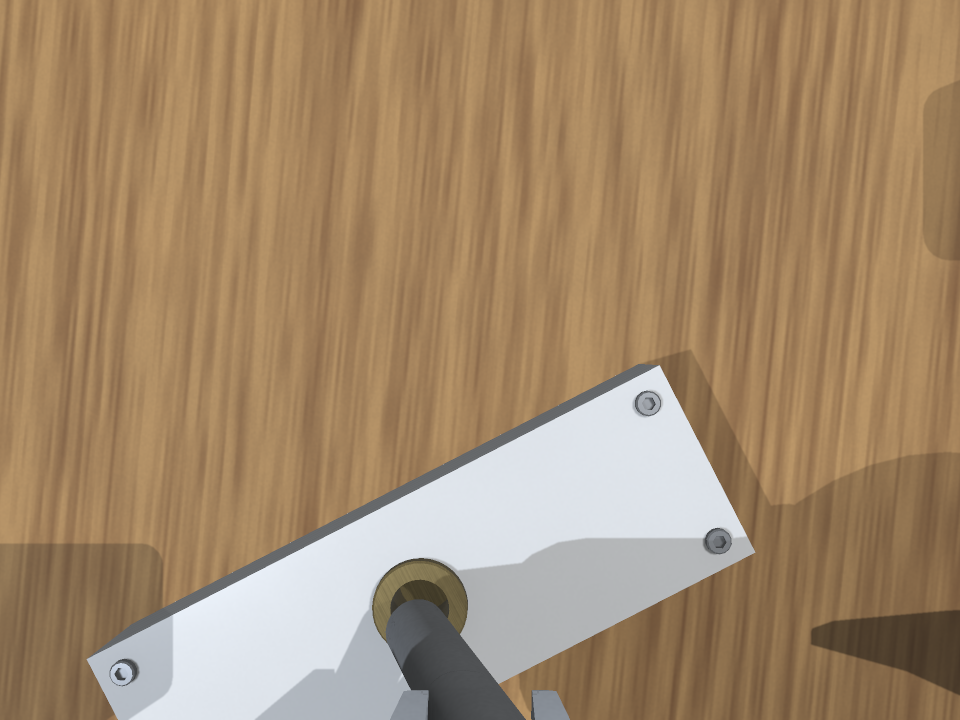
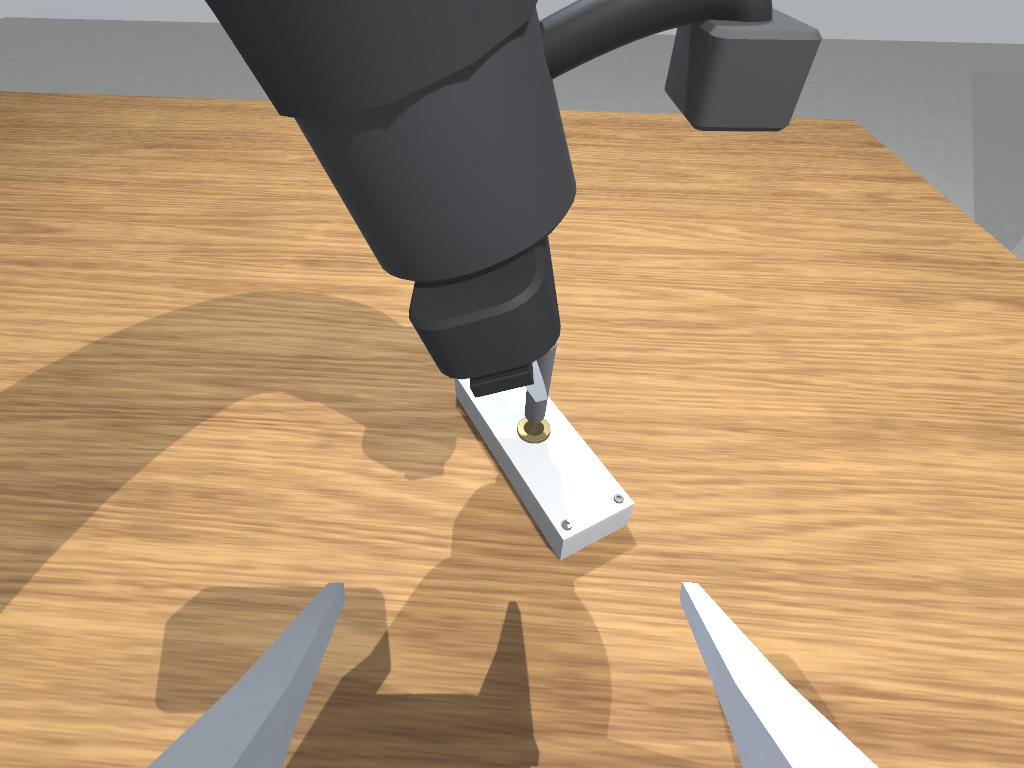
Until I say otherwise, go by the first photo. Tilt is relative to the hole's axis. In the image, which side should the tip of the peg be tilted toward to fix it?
Right
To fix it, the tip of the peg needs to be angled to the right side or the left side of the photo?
It needs to be angled to the right side.
